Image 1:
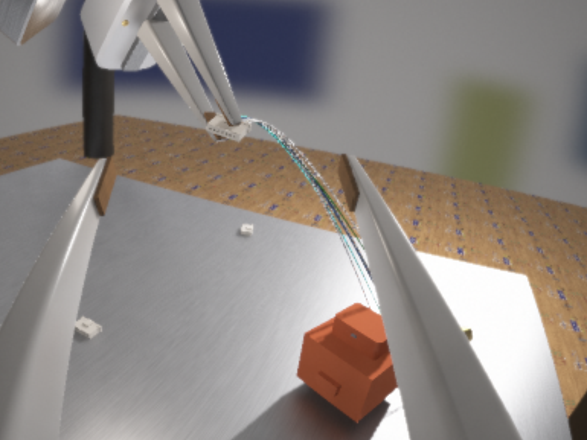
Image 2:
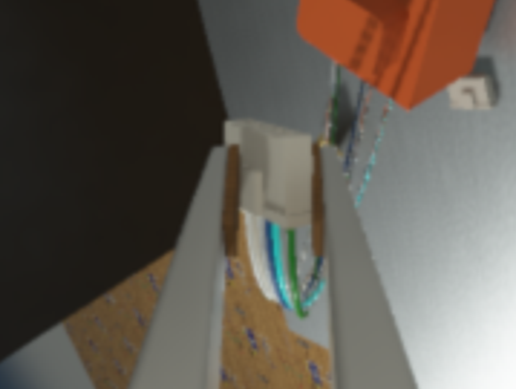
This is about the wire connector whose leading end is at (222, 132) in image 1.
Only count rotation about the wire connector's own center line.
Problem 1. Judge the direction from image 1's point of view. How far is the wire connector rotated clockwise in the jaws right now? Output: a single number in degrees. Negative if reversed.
-31
